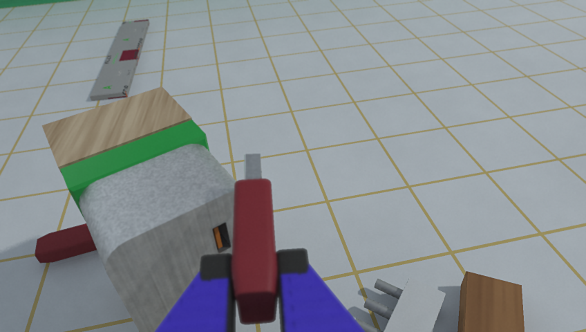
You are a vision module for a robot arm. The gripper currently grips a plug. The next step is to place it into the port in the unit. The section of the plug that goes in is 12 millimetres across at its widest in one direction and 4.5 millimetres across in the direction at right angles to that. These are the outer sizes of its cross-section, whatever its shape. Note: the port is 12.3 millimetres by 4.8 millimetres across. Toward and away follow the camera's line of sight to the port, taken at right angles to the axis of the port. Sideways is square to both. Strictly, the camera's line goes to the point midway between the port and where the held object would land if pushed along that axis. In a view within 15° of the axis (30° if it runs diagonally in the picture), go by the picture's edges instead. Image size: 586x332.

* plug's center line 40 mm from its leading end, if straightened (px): (343, 259)
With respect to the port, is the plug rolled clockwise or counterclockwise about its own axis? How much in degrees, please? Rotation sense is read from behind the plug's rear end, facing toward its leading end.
clockwise, 2 degrees
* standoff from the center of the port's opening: 3 mm
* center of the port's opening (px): (221, 238)
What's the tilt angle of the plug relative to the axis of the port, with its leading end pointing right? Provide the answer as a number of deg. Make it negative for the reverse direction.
29
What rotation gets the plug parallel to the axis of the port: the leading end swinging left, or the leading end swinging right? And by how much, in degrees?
left, 29 degrees
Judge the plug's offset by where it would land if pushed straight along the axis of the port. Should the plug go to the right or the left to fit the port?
It should go to the left.
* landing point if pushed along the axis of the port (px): (249, 164)
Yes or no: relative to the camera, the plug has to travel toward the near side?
No
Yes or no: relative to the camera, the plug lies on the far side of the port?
No
